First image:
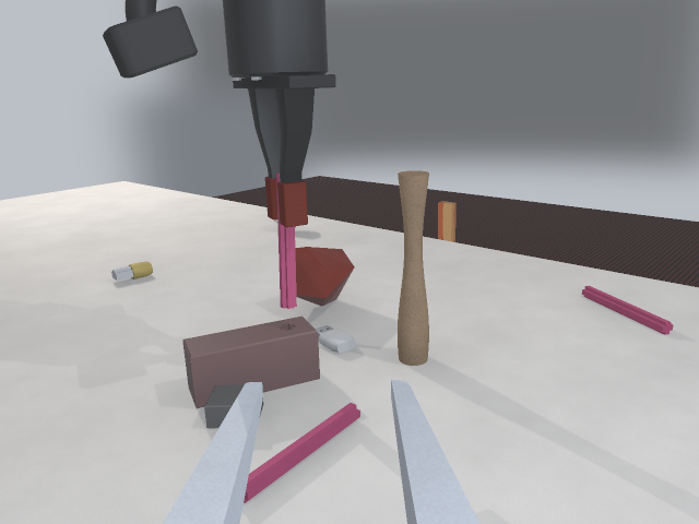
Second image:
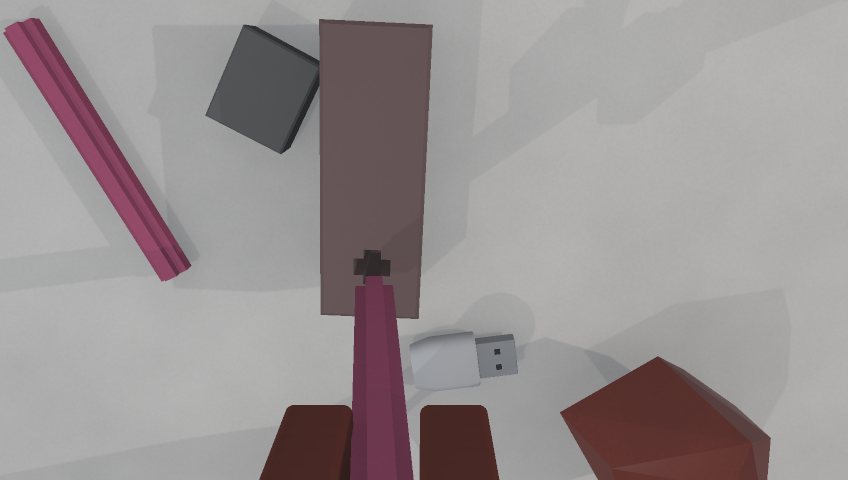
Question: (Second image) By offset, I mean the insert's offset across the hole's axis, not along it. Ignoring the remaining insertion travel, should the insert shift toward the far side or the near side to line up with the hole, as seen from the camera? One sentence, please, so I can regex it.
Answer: It should shift toward the near side.

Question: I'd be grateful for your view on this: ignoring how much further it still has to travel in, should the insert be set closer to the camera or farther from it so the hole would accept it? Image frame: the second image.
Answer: closer

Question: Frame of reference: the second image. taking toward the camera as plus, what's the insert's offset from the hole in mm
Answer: -1.7 mm

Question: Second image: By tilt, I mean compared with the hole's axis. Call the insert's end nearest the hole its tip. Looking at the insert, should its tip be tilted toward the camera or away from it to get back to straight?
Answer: away

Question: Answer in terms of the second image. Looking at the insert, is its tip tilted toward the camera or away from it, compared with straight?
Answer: toward

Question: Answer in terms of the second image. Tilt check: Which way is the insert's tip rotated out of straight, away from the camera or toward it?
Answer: The tip is rotated 3° toward the camera.

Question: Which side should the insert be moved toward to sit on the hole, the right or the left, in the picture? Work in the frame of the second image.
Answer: left

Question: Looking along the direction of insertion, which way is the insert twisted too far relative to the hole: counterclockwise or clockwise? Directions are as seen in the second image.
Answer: counterclockwise

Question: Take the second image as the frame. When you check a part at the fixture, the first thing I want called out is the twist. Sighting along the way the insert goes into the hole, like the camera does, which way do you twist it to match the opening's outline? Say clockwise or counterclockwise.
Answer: clockwise

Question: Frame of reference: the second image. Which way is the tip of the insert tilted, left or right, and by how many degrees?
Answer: Left, 6 degrees

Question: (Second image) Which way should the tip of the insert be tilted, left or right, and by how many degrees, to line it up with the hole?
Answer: Right, 6 degrees
